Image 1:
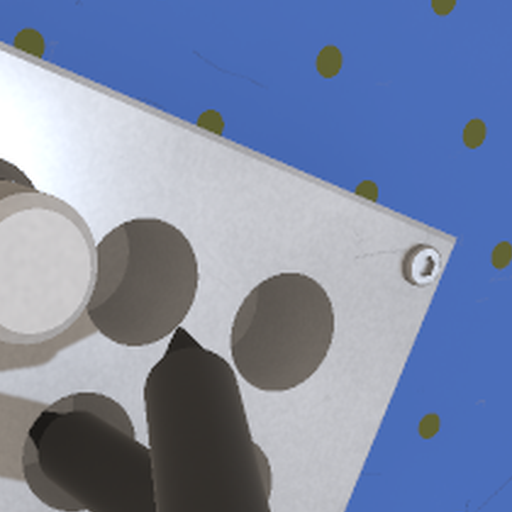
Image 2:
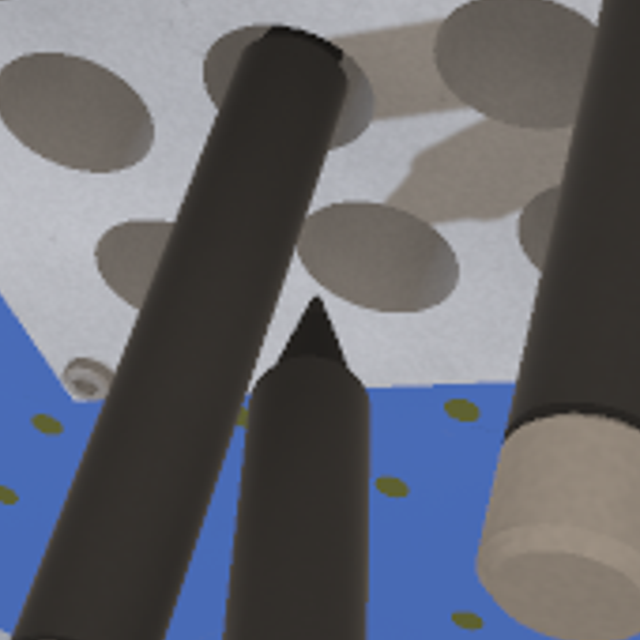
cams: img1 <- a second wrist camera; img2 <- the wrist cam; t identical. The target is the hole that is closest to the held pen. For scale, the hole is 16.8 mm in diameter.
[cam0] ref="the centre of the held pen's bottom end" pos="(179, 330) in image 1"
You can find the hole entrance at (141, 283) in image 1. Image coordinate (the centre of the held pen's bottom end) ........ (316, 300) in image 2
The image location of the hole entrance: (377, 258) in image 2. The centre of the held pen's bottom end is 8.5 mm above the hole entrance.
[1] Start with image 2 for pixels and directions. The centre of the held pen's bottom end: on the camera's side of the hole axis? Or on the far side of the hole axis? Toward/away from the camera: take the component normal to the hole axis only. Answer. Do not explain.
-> camera's side
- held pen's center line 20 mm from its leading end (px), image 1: (191, 394)
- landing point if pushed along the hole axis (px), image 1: (149, 317)

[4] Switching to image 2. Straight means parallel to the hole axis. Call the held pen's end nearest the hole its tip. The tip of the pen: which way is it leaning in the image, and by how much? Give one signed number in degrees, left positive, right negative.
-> 7°

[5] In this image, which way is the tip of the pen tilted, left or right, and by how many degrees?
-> Left, 7 degrees
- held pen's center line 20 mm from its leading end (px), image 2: (309, 413)
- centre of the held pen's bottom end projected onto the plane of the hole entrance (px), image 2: (337, 235)

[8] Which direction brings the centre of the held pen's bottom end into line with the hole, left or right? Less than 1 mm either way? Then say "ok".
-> right

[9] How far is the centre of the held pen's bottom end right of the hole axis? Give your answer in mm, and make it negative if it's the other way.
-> -4

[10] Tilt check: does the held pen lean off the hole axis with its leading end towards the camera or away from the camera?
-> away

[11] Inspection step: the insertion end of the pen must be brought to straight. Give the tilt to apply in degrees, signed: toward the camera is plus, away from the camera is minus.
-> 24°
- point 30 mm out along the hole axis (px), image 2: (302, 509)
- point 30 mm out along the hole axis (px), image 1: (260, 332)

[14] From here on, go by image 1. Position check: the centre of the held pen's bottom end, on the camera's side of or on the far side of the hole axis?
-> far side

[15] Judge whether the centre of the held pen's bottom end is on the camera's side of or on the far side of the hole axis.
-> far side
